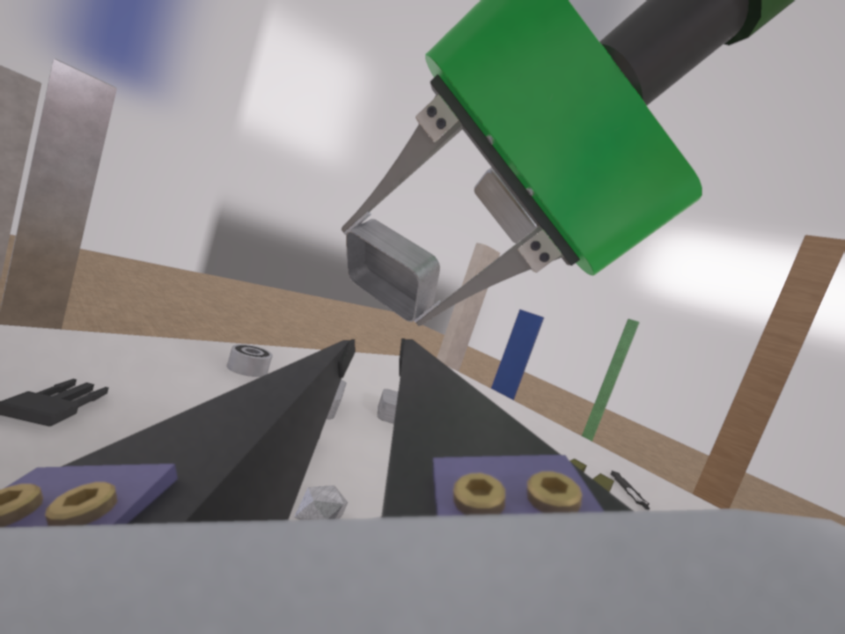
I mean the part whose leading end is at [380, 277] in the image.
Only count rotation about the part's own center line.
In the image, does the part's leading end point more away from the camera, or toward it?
toward

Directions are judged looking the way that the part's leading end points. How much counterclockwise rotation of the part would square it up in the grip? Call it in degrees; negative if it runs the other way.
28
